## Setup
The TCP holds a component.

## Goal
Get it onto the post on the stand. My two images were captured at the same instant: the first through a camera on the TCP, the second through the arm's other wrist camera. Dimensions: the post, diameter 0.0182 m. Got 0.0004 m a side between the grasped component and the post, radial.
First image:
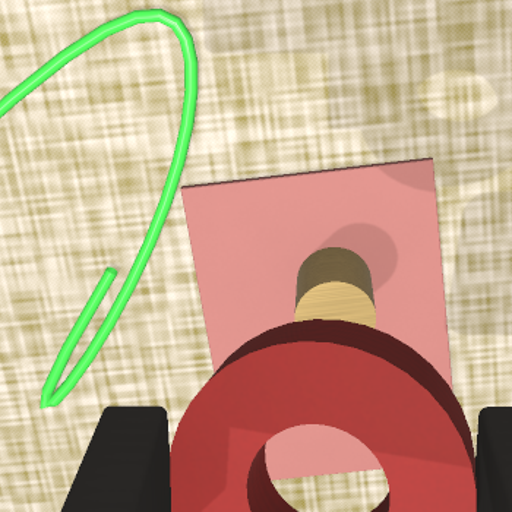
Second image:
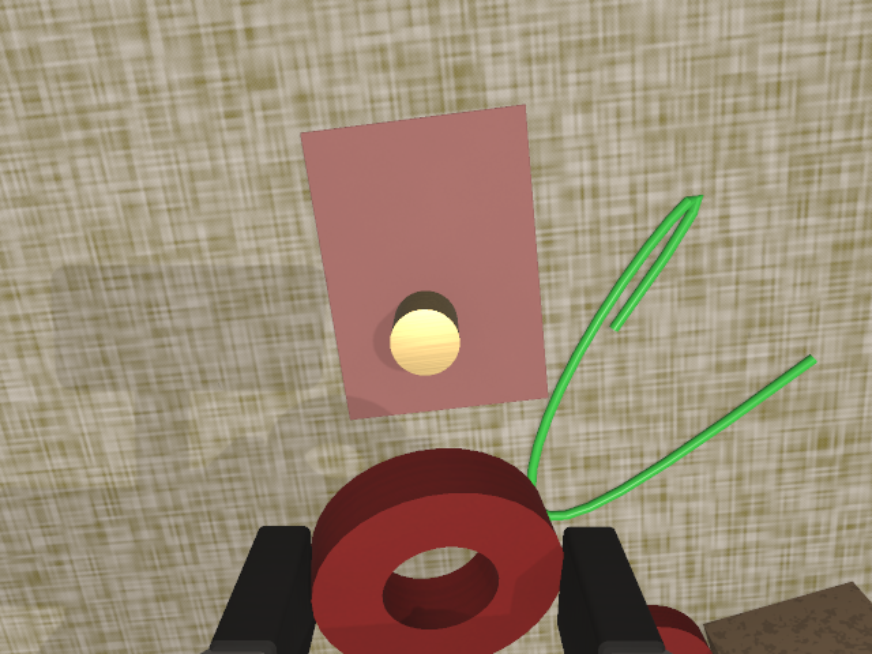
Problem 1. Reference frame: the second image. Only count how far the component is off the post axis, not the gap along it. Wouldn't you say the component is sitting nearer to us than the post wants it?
No
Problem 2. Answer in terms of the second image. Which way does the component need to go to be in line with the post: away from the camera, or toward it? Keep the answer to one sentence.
It needs to go toward the camera.
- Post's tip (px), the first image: [335, 318]
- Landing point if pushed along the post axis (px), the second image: [432, 390]
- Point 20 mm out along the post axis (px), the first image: [337, 366]
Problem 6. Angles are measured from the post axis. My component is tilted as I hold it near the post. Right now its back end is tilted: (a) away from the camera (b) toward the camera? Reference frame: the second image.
a
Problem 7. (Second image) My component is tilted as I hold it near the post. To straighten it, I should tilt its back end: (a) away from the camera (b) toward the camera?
b
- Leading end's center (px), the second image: [431, 540]
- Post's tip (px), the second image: [424, 343]
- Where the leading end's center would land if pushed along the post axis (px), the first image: [326, 263]
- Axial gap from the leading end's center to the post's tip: 66.6 mm
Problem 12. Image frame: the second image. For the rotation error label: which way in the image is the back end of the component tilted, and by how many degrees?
Right, 10°
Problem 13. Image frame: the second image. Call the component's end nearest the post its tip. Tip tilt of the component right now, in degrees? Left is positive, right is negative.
+10°
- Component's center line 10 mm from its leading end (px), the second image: [440, 587]
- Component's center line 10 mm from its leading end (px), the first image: [318, 492]
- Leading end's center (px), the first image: [329, 458]
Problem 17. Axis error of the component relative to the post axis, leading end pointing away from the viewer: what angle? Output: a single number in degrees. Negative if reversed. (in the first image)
12
